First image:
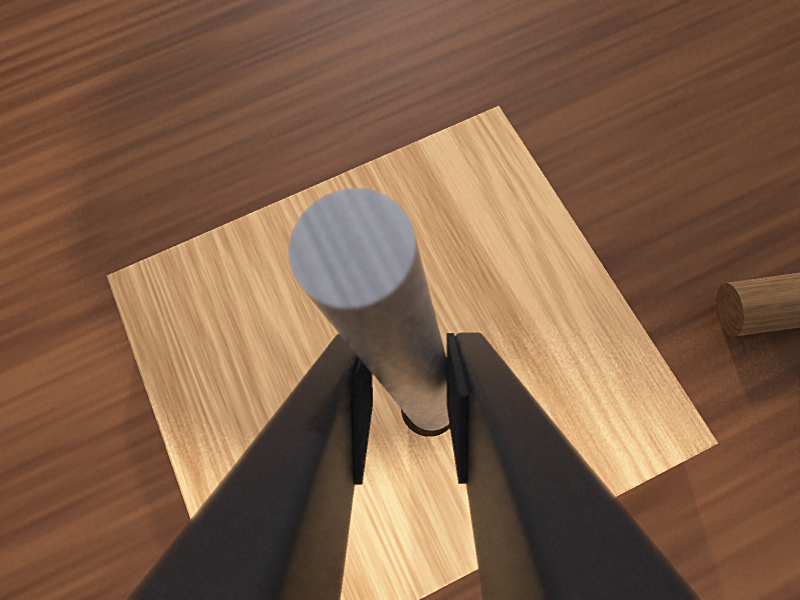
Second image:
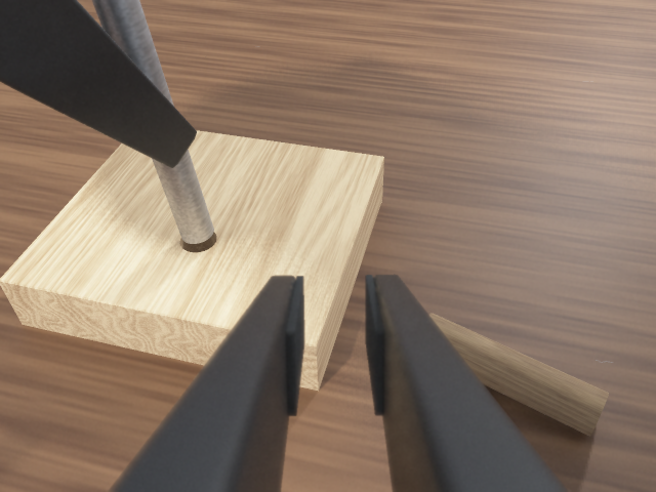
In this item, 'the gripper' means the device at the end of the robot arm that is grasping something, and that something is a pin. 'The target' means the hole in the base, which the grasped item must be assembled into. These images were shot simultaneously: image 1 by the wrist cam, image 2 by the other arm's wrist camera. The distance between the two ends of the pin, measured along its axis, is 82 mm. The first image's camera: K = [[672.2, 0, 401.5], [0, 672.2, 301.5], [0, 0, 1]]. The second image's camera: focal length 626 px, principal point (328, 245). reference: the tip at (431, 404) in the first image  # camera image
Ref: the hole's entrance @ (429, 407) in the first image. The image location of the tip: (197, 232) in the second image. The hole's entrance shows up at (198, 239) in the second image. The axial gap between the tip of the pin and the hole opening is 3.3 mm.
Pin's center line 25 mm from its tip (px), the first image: (419, 380)
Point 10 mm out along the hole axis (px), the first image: (429, 396)
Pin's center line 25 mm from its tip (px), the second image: (174, 166)
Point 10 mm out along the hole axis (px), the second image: (193, 215)
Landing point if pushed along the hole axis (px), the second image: (199, 240)
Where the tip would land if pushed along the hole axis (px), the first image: (431, 407)

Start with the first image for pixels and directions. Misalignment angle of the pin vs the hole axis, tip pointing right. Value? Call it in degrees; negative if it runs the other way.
4.4

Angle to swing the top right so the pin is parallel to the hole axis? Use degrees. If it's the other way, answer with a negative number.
4.4

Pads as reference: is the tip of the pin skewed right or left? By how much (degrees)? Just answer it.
6.1 degrees right

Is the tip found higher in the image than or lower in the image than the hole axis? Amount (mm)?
0.1 mm higher

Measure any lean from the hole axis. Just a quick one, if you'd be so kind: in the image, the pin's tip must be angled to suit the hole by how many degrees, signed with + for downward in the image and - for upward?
+3.4°

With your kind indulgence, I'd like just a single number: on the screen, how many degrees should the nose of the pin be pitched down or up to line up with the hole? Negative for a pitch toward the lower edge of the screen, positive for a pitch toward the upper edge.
-3.4°
